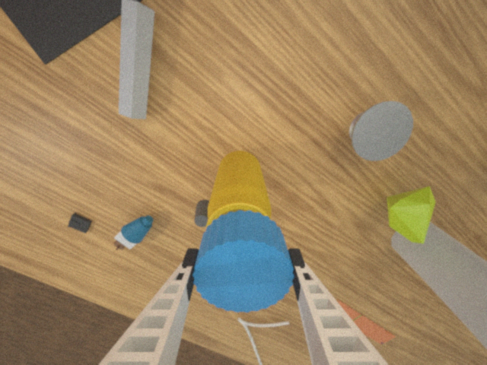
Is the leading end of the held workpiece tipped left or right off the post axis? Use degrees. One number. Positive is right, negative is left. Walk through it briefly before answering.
Leading end at (243, 245)
20 mm back along its center line: (243, 271)
If it were straight, that would be at (243, 271)
The difference has a component of 0.0 px left
At about 1.91 px/mm, that's 0.0 / 1.91 = 0.0 mm
Its back end leans asin(0.0 / 20) = 0° that way
Final answer: 0
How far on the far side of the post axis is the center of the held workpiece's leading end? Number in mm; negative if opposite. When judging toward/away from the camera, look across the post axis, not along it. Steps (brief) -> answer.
Leading end at (243, 245), post at (239, 232)
Gap along the axis ≈ 12.1 mm
Pushed straight on, it lands at (242, 232)
Its miss has a component of 0.0 px to the far side
Scale that way ≈ 1.22 px/mm
Offset = 0.0 / 1.22 = 0.0 mm
Final answer: 0.0
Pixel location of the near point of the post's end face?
(239, 204)
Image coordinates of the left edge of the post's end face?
(207, 233)
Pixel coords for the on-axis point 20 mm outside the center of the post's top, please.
(239, 254)
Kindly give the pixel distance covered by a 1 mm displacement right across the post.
1.5
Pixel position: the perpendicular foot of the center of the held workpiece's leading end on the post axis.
(239, 245)
